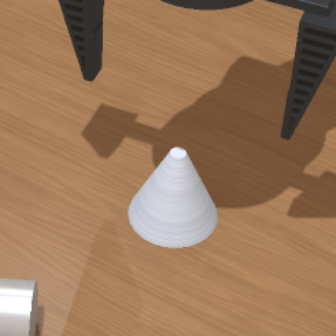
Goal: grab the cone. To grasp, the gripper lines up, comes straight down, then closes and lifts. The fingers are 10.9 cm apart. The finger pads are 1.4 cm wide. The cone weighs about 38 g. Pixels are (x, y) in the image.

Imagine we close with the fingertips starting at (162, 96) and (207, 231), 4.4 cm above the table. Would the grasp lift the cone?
Yes.
